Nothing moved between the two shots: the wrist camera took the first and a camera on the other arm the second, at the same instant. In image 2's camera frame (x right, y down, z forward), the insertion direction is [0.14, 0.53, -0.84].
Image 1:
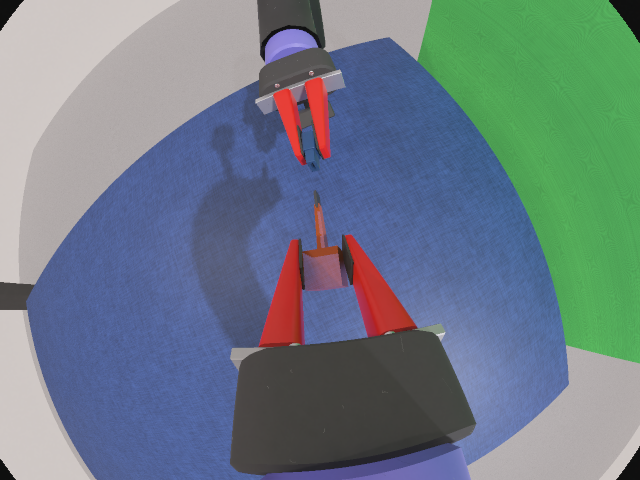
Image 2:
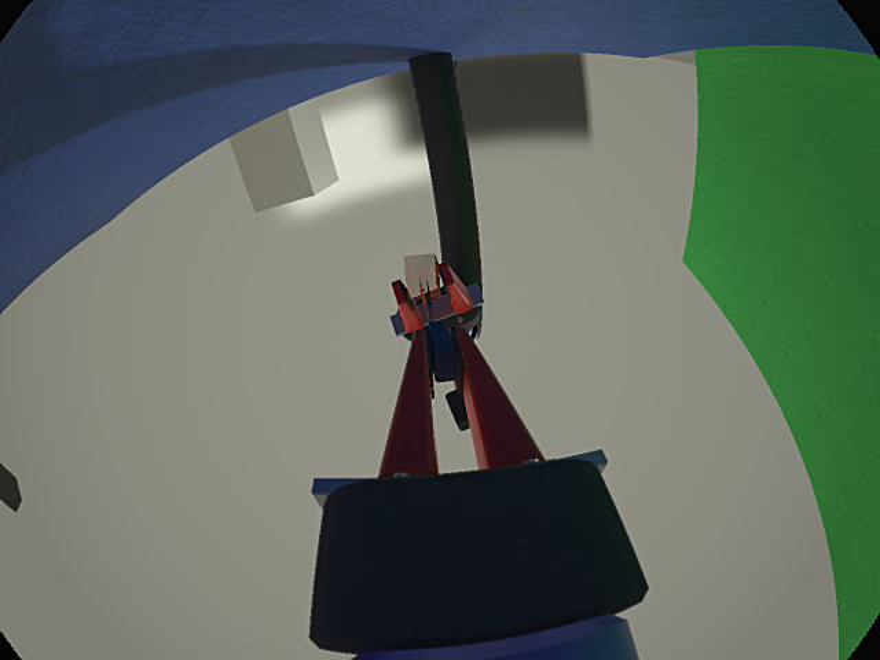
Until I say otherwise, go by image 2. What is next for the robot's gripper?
It's lined up and straight, so push it straight in.
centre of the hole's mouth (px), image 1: [313, 166]
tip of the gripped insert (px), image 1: [316, 192]
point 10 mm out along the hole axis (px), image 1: [314, 177]
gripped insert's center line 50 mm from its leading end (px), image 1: [324, 262]
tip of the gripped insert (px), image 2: [430, 312]
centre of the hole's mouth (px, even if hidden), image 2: [436, 333]
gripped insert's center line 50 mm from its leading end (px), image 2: [422, 279]
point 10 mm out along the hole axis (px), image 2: [433, 323]
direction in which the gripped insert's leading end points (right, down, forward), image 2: [0.13, 0.54, -0.83]
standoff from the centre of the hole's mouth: 22.6 mm
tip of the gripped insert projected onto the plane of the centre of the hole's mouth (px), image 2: [436, 333]
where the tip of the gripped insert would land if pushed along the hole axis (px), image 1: [313, 166]
